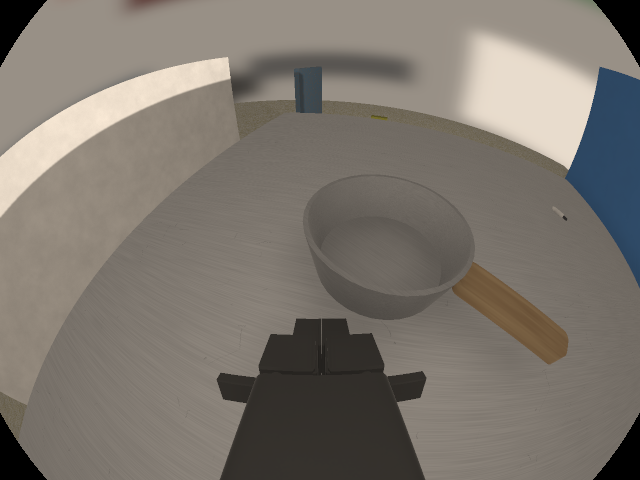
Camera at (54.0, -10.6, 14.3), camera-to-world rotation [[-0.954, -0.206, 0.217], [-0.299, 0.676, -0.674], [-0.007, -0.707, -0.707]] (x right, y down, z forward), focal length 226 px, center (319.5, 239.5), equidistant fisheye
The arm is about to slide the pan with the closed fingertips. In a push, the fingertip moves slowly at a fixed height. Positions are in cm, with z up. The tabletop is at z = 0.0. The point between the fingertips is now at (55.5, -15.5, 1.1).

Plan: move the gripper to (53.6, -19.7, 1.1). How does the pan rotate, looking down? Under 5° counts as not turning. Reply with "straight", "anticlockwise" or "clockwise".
straight
